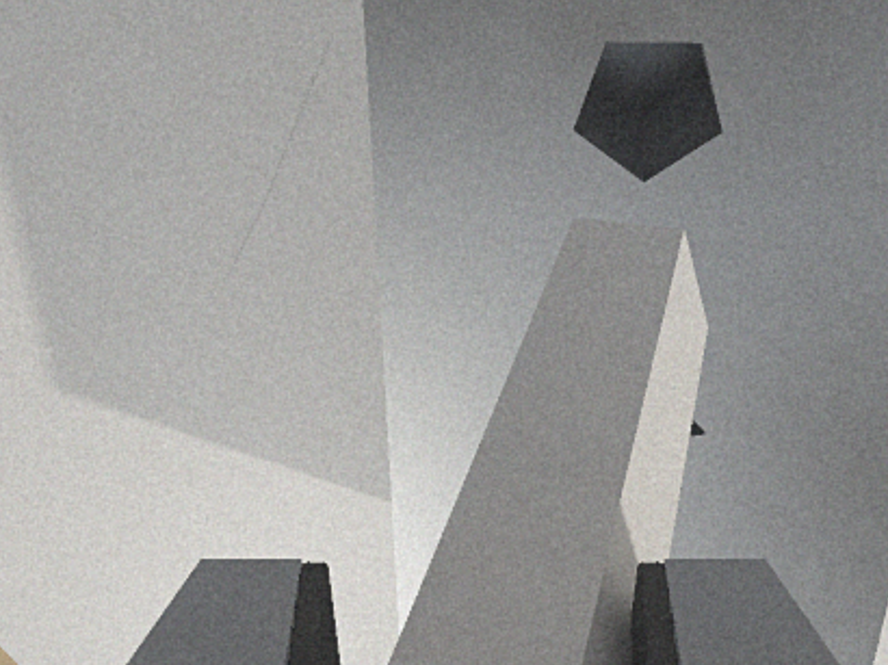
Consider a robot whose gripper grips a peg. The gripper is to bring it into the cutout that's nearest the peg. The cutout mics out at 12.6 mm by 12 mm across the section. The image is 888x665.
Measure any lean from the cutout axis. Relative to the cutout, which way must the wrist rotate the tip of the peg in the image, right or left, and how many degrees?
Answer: Left, 9 degrees

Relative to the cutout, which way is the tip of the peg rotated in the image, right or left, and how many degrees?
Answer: Right, 9 degrees

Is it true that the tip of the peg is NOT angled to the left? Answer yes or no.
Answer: yes

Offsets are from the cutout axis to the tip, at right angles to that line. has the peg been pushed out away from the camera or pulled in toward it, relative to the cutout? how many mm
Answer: pushed out away from the camera, 3.0 mm

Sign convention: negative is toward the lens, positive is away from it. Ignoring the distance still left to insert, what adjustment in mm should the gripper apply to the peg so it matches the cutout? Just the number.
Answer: -3.0

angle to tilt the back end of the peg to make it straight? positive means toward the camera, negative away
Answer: -2°

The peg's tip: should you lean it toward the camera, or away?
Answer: toward

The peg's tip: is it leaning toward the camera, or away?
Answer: away

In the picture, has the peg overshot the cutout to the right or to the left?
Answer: It has overshot to the left.

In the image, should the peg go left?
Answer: No

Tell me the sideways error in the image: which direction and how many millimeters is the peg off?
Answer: Left, 3.3 mm
